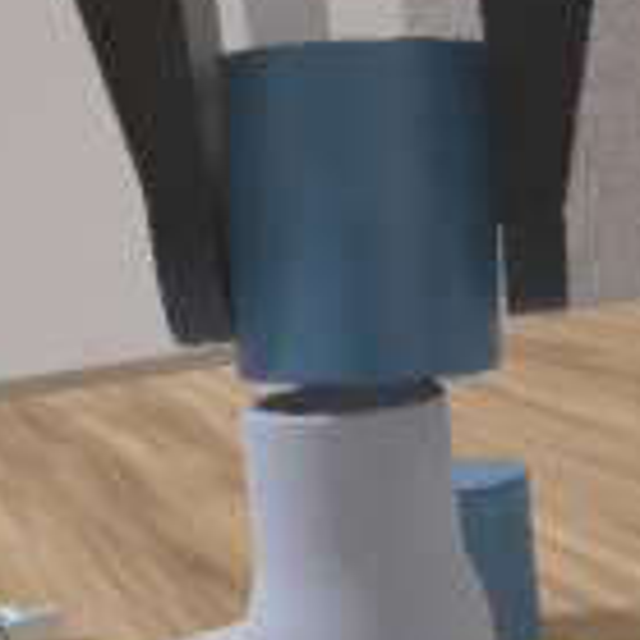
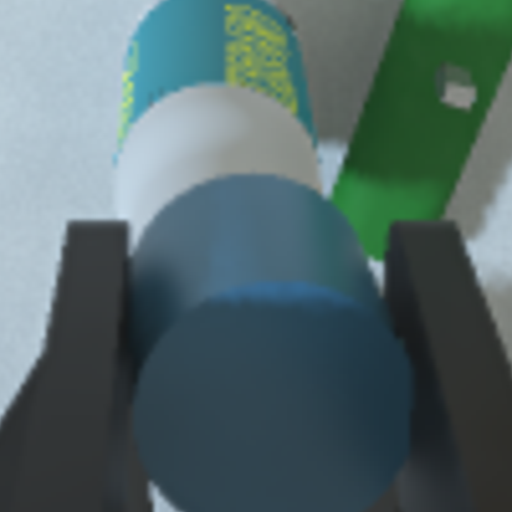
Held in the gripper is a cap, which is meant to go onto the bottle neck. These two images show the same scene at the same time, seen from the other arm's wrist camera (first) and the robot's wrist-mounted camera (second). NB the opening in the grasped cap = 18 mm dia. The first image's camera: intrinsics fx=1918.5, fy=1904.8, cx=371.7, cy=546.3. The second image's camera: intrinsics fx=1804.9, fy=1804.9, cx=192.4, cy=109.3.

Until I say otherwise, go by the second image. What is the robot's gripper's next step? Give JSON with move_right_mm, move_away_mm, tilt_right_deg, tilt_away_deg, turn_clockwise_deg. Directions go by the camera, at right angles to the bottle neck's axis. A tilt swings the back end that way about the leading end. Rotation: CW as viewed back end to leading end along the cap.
{"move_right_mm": -2.3, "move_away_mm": 0.7, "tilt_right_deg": -3, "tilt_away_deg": 5, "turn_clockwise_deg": 0}
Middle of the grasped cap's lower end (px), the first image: (369, 373)
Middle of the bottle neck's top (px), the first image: (342, 396)
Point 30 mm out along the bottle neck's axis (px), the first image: (298, 8)
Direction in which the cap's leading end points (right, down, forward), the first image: [0.05, 0.99, 0.17]
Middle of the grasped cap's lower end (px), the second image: (247, 287)
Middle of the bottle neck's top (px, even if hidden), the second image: (220, 287)
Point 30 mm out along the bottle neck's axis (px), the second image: (227, 479)
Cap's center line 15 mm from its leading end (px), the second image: (263, 358)
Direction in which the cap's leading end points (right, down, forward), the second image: [-0.05, -0.28, 0.96]
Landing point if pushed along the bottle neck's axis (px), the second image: (247, 279)
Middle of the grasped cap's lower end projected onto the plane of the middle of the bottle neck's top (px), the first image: (371, 392)
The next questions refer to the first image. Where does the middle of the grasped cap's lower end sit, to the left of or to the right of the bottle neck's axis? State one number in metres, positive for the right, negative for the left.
0.0023
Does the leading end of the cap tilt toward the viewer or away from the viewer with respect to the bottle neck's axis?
Toward
